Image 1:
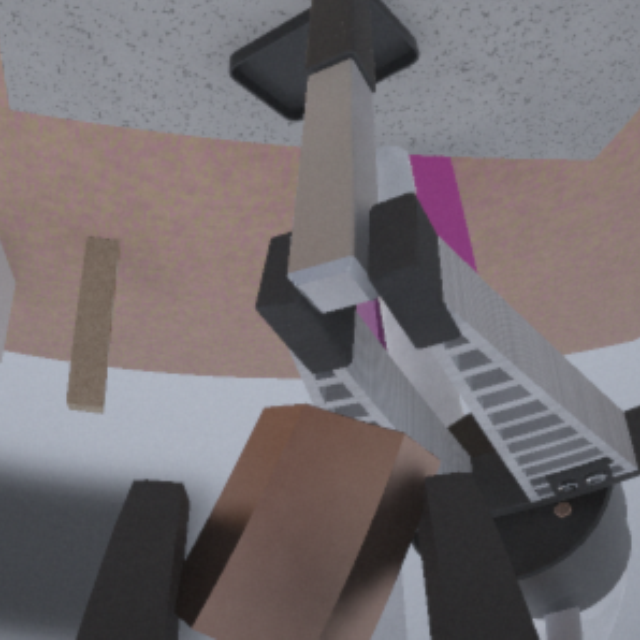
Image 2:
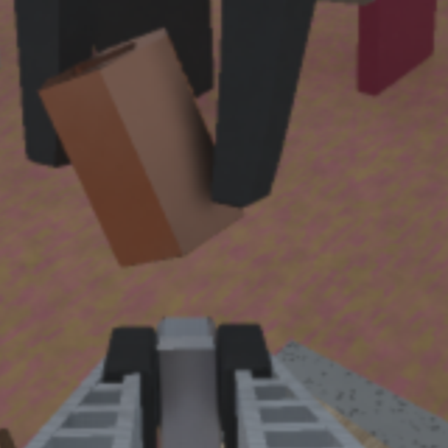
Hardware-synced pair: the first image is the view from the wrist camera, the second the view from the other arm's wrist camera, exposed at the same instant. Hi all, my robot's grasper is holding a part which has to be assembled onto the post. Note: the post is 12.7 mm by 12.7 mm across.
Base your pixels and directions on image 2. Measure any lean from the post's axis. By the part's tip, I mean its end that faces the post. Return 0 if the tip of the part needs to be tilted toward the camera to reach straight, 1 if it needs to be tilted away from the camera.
0

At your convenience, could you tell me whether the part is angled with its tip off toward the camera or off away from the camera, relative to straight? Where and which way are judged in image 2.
Away

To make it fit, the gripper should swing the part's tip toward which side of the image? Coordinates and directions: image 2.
Left

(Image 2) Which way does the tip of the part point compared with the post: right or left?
Right

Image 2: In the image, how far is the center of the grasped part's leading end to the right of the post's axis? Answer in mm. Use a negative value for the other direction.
-0.2

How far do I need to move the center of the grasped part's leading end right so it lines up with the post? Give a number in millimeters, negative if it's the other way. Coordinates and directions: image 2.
0.2

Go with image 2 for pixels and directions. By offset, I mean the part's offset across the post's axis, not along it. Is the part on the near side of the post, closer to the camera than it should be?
Yes
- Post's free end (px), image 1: (334, 293)
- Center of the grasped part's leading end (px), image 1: (351, 435)
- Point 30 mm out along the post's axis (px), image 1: (326, 451)
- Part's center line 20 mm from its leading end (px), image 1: (302, 547)
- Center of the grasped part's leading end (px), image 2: (181, 229)
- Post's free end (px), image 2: (186, 326)
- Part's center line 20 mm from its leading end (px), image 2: (139, 137)
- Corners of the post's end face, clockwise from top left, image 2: (161, 317), (210, 315), (212, 337), (160, 338)
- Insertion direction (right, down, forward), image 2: [0.04, 0.99, 0.11]
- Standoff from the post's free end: 23.8 mm
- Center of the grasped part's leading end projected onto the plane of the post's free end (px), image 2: (185, 345)
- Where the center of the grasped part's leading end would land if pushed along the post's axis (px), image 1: (354, 318)
